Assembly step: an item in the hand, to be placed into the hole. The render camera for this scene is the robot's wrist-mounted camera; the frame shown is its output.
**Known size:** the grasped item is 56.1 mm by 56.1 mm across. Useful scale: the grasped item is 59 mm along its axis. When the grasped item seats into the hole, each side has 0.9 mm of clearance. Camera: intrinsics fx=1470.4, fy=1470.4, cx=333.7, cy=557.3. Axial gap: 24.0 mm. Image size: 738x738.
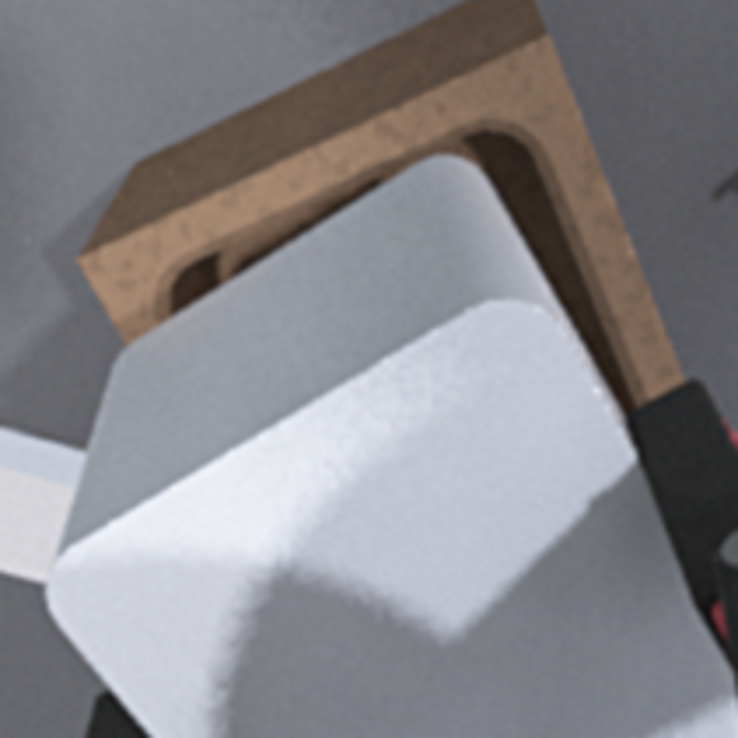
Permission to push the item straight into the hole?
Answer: Not yet. Swing the item's tail end 4 degrees left and 3 degrees farther from the camera, pivoting on its leading end. Roll it 6 degrees clockwise, as seen from its tail end. Shift the item 3 mm right and 3 mm farther from the camera. Then slide it straight in.

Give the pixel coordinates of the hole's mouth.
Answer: (410, 376)

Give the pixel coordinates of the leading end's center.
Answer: (384, 426)

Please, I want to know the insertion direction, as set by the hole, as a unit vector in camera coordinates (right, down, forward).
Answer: [0.05, -0.50, 0.86]

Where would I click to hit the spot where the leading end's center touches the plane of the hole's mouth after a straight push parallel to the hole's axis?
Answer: (387, 358)

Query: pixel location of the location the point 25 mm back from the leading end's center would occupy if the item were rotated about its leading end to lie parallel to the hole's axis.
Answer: (381, 514)

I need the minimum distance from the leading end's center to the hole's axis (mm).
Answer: 4
